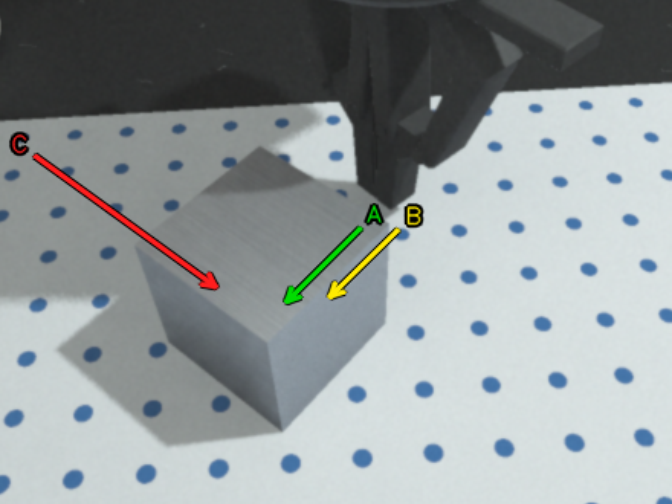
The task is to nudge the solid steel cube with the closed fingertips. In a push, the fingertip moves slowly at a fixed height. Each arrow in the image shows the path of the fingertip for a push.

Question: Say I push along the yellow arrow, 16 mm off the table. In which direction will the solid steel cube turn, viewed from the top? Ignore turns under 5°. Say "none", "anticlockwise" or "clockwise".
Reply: clockwise
